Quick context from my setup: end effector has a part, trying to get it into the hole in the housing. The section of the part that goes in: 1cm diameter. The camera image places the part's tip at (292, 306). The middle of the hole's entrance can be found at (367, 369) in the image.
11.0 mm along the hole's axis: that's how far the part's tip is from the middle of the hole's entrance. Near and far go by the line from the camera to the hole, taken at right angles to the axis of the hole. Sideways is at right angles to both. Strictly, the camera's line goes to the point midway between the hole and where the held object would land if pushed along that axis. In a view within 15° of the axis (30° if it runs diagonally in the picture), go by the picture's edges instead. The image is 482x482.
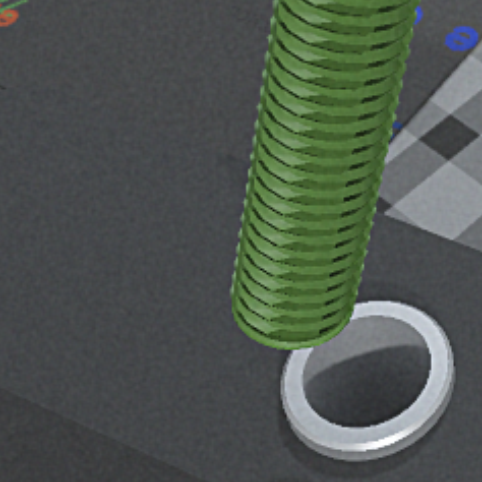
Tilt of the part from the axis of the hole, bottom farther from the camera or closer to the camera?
Closer
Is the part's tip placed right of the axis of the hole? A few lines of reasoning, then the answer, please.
Bottom at (292, 306), hole at (367, 369)
Gap along the axis ≈ 11.0 mm
Pushed straight in, it lands at (312, 377)
Its miss has a component of 54.8 px left
Scale that way ≈ 12.02 px/mm
Offset = 54.8 / 12.02 = 4.6 mm
So: No
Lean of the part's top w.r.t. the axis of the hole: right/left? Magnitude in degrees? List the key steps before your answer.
Bottom at (292, 306)
30 mm back along its center line: (344, 15)
If it were straight, that would be at (220, 52)
The difference has a component of 130.7 px right
At about 15.1 px/mm, that's 130.7 / 15.1 = 8.7 mm
Its top leans asin(8.7 / 30) = 17° that way, so its bottom points left
So: 17 degrees right
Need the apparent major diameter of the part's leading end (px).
121
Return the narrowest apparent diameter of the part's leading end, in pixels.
88
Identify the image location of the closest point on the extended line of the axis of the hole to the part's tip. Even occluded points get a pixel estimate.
(350, 298)
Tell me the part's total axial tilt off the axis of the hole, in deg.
17
